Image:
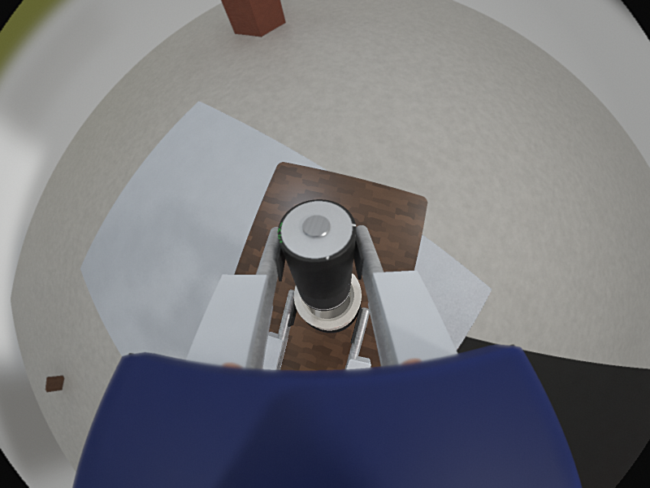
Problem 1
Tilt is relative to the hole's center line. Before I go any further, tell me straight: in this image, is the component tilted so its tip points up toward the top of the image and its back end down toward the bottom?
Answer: No

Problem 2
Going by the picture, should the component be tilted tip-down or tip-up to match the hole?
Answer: tip-up

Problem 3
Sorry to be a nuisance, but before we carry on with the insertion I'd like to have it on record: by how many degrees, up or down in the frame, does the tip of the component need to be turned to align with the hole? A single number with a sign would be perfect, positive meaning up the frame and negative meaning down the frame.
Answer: +10.4°

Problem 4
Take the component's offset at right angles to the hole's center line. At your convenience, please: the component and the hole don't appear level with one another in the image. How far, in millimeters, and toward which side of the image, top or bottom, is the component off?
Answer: Toward the top, 2.1 mm
